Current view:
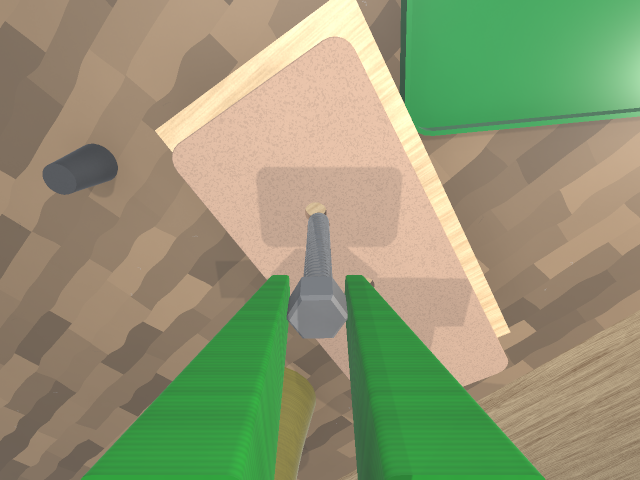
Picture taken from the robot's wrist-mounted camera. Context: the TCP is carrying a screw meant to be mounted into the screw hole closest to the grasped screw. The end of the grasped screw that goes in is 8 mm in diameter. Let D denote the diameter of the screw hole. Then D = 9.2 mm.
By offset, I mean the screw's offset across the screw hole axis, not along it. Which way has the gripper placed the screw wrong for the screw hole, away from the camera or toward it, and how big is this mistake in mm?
Toward the camera, 3.6 mm.

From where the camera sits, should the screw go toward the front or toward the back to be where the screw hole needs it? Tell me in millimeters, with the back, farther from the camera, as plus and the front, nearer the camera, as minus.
+3.6 mm

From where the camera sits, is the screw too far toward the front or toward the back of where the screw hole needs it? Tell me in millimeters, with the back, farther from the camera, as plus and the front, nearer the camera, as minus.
-3.6 mm

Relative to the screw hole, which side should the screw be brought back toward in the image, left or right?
Left
